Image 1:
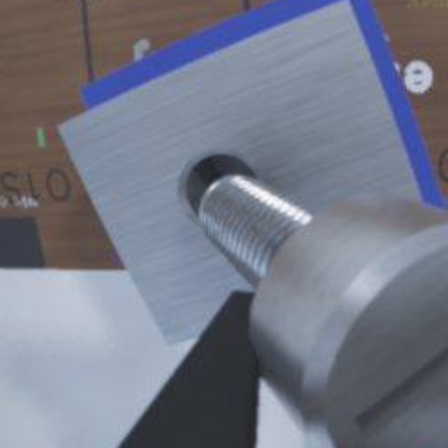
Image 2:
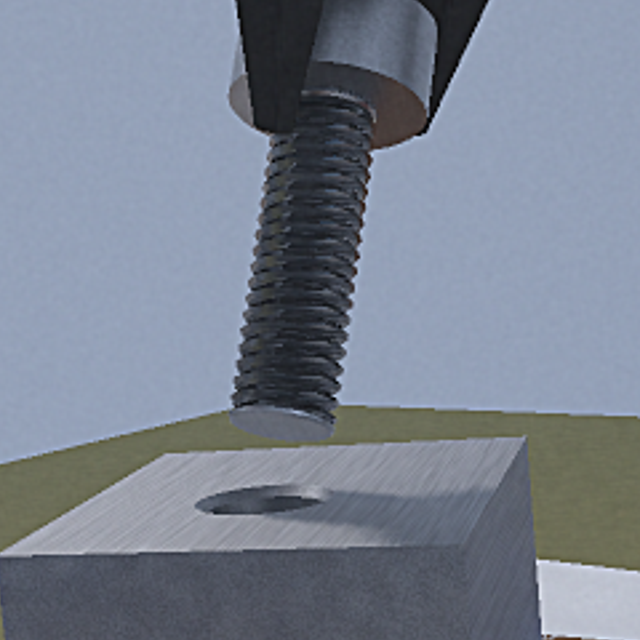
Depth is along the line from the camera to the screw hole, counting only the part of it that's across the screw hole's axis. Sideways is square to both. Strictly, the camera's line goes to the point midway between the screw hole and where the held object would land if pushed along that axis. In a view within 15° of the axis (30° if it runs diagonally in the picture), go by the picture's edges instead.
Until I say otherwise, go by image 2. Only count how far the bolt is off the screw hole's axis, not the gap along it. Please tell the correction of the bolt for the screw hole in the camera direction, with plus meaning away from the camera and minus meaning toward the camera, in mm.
-4 mm
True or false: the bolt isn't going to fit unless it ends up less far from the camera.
True
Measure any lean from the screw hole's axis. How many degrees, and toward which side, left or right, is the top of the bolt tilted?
13 degrees, right
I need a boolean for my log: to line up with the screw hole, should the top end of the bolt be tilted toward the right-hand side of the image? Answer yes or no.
no
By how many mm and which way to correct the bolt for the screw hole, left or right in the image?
4 mm left
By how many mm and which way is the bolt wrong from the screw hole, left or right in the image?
4 mm right
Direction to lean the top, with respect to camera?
Toward the camera.
